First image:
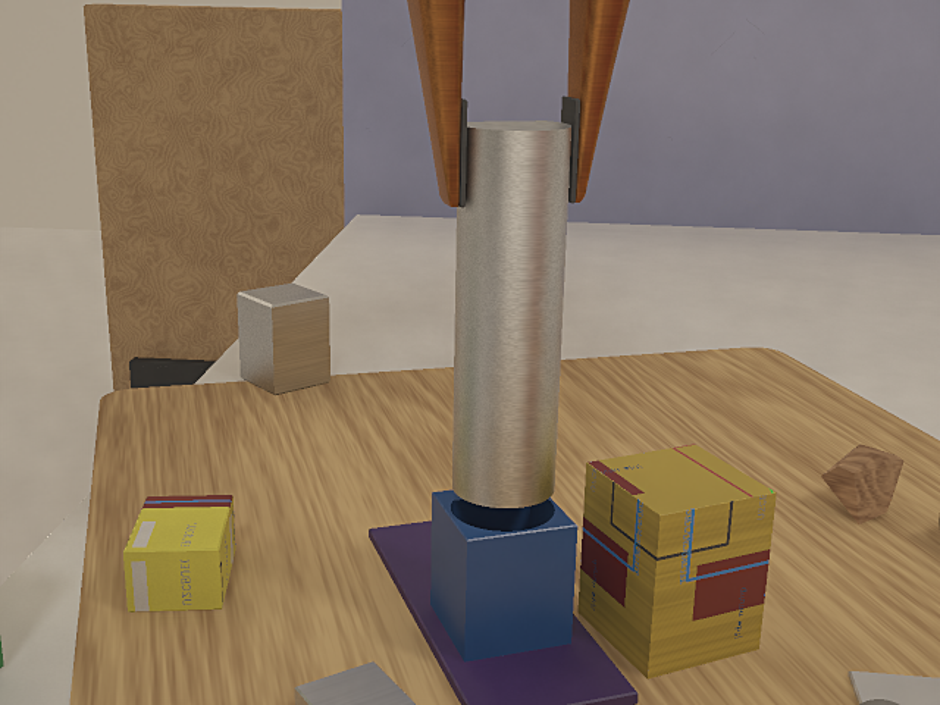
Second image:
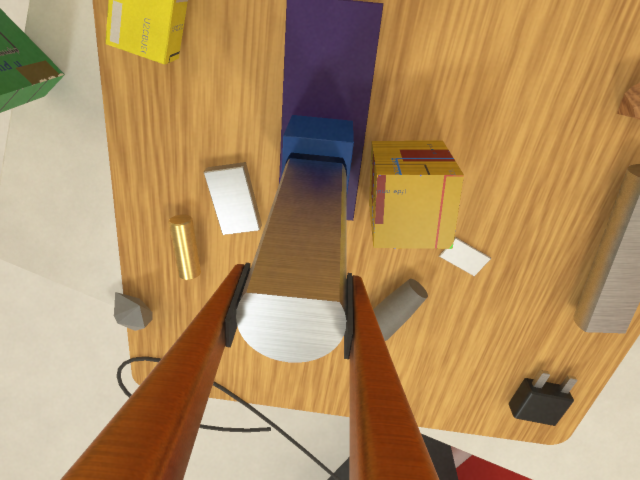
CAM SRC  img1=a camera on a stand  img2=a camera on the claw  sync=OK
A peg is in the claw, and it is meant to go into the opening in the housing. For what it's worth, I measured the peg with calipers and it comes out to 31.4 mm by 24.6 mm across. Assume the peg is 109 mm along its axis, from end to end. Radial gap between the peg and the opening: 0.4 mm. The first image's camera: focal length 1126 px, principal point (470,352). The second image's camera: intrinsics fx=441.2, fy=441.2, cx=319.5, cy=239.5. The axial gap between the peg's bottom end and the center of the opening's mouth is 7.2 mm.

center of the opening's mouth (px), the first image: (502,507)
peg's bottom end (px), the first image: (503,486)
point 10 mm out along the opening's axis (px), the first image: (503,477)
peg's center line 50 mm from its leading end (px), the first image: (508,329)
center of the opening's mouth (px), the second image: (315,172)
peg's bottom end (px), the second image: (314,177)
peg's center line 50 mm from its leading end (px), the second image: (306,225)
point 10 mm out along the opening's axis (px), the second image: (314,179)
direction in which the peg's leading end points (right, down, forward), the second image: [0.05, -0.50, 0.87]
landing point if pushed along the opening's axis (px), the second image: (315,172)
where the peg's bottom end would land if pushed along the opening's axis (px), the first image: (502,507)

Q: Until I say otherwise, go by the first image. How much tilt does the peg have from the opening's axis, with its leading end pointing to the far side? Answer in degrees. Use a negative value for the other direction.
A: 0
